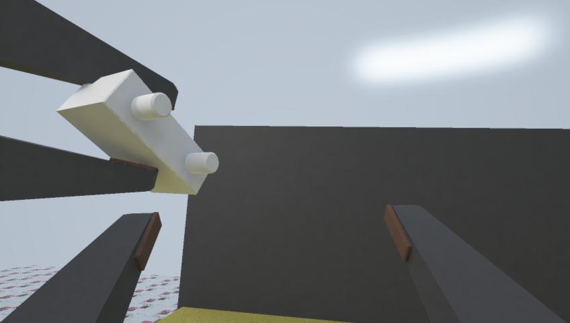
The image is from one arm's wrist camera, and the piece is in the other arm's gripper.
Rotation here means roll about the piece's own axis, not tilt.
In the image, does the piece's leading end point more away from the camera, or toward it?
toward
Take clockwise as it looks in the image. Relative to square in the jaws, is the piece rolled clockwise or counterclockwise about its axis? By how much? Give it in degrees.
29 degrees clockwise
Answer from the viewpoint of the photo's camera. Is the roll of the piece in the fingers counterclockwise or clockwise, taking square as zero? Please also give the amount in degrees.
29 degrees clockwise
